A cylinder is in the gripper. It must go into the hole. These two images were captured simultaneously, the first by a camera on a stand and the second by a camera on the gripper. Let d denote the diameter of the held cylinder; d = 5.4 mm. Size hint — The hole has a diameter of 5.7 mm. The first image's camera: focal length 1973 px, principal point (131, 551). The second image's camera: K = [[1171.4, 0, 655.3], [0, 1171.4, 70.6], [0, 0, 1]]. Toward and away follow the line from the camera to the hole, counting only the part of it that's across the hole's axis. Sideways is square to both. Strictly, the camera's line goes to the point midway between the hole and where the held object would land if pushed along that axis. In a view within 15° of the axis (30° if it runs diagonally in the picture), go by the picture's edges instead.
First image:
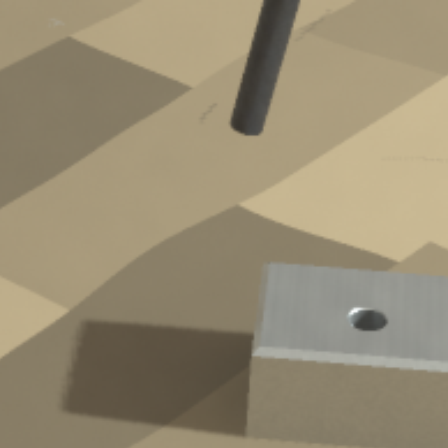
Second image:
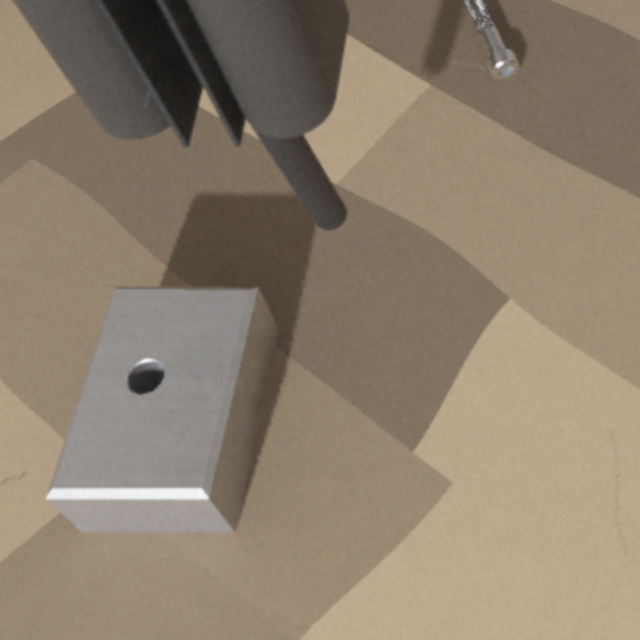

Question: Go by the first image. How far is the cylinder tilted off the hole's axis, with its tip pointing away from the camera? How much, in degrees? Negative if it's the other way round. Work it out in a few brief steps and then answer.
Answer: If it were straight, the cylinder would be seen about 60° from end-on
It's seen about 59° from end-on
Its rear end leans 60 - 59 = 1° towards the camera, so its tip points away from the camera
So: 1
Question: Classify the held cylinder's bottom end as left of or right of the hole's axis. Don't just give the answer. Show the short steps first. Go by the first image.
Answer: Tip at (246, 126), hole at (367, 319)
Gap along the axis ≈ 14.8 mm
Pushed straight in, it lands at (241, 205)
Its miss has a component of 135.4 px left
Scale that way ≈ 6.36 px/mm
Offset = 135.4 / 6.36 = 21.3 mm
So: left
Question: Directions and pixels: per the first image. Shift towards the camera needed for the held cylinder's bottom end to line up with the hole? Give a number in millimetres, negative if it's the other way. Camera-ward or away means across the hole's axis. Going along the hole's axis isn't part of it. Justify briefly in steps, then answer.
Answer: The first image: tip at (246, 126), hole at (367, 319)
The second image: tip at (330, 214), hole at (145, 376)
Let g be the gap along the axis, d the offset away from the first image's camera, and s the offset to the right in the first image
s ≈ -21.3 mm
In the first image it looks 28.4 mm out along the axis: 0.81 g + 0.58 d + 0.02 s = 28.4
In the second image it looks 4.3 mm out along the axis: 0.53 g - 0.58 d - 0.62 s = 4.3
Solving: g = 14.9 mm, d = 28.9 mm
So: 28.9
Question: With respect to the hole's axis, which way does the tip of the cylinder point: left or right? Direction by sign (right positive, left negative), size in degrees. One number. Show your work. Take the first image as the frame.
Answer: Tip at (246, 126)
10 mm back along its center line: (261, 71)
If it were straight, that would be at (249, 69)
The difference has a component of 12.1 px right
At about 6.46 px/mm, that's 12.1 / 6.46 = 1.9 mm
Its rear end leans asin(1.9 / 10) = 11° that way, so its tip points left
So: -11
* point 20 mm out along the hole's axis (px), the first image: (380, 207)
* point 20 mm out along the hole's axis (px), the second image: (102, 318)
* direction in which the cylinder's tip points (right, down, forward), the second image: [-0.01, 0.48, 0.88]
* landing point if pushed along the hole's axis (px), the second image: (347, 260)
